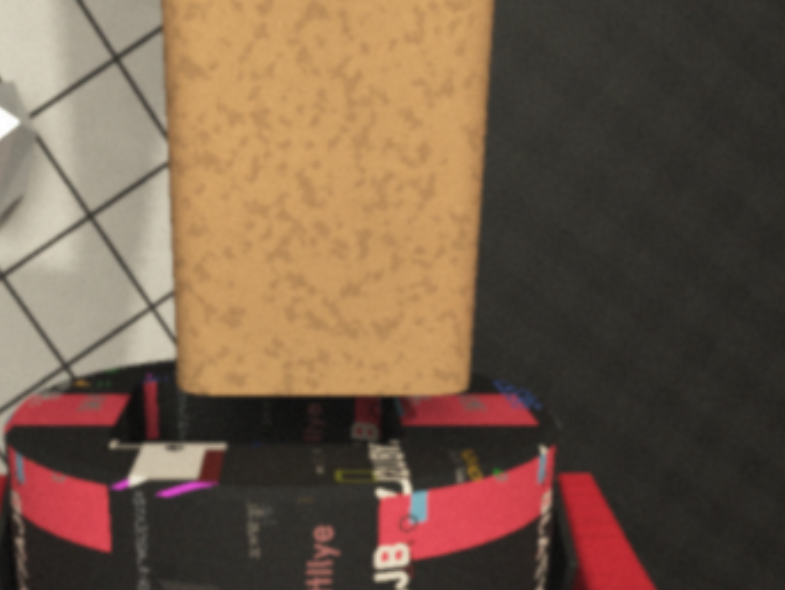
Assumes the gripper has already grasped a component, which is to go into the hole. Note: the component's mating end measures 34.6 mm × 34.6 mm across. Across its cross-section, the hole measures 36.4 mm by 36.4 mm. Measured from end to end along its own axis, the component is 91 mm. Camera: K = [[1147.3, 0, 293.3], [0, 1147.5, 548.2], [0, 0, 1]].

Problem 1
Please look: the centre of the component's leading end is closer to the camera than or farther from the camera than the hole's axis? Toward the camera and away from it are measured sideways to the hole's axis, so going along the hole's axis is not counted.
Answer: closer
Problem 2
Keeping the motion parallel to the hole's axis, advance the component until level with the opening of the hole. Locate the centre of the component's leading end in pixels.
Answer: (320, 411)
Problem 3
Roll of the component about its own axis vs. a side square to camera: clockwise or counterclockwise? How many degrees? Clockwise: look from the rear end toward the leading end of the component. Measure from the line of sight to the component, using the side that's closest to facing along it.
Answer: counterclockwise, 1.4°
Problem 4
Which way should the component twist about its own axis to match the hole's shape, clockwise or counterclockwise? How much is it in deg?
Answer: 0.0°
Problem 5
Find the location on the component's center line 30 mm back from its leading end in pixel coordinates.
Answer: (323, 106)
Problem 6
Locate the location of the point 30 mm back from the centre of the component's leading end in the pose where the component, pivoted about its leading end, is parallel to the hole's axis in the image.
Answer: (322, 105)
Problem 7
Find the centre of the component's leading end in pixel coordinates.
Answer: (320, 355)
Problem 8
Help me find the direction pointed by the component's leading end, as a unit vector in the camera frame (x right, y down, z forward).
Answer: [0.00, 0.91, 0.41]
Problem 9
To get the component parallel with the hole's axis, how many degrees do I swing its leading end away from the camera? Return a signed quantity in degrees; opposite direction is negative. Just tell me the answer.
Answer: -3.4
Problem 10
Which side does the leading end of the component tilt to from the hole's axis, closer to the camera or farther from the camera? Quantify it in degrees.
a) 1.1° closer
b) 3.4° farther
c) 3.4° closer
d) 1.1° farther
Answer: b
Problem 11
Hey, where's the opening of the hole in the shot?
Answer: (260, 407)
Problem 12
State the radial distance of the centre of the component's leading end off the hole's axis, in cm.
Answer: 0.83 cm
